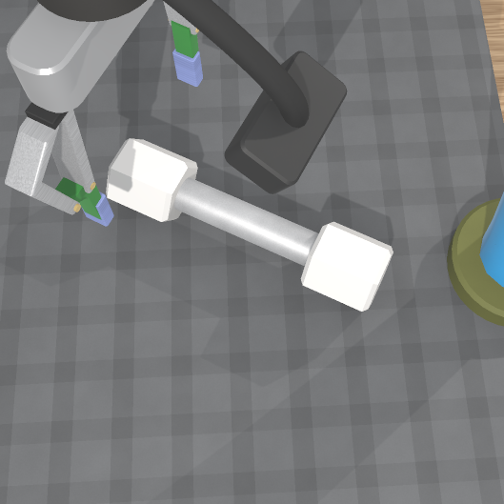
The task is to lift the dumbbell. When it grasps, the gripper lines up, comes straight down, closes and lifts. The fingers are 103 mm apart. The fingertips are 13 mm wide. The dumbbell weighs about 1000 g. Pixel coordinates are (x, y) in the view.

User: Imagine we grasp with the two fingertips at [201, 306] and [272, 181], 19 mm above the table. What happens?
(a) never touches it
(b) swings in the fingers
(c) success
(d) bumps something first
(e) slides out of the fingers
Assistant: c
